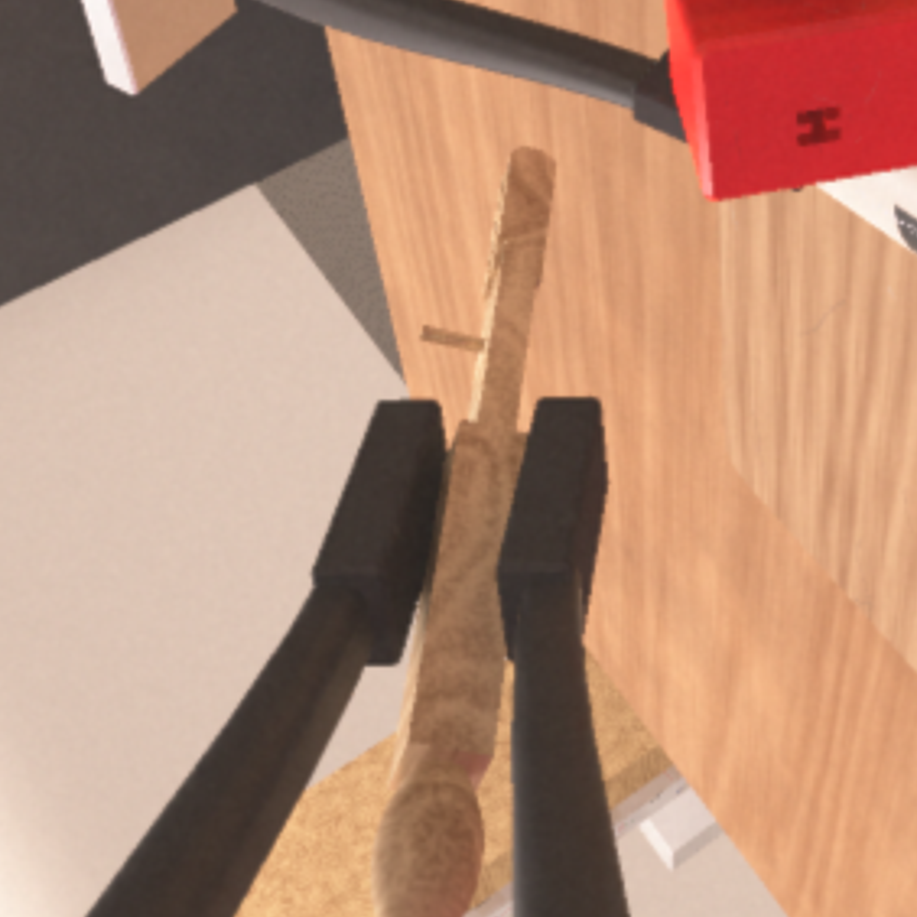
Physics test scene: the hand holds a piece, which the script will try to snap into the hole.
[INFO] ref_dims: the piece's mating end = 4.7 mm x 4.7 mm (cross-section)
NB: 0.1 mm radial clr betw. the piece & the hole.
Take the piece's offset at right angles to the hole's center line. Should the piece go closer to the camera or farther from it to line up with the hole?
Farther

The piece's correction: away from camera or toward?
Away from the camera.

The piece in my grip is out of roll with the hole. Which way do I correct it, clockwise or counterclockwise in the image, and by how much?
Counterclockwise, by 21°.

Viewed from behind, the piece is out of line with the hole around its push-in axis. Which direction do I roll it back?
Counterclockwise

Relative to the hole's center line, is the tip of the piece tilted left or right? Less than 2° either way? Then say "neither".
Right

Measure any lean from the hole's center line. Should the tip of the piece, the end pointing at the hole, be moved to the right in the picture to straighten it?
No

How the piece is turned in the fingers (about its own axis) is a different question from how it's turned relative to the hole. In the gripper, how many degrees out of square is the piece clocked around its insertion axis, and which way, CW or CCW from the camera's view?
21° CW

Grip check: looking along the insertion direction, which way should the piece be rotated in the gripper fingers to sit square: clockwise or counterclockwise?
Counterclockwise

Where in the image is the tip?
(531, 154)

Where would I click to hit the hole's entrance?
(819, 126)

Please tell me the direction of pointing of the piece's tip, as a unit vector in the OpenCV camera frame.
[0.00, -0.72, 0.69]

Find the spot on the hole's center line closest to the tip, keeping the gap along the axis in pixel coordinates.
(826, 147)

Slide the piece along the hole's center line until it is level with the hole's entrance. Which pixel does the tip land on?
(527, 132)

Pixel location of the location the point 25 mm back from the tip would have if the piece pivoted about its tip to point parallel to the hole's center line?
(562, 331)
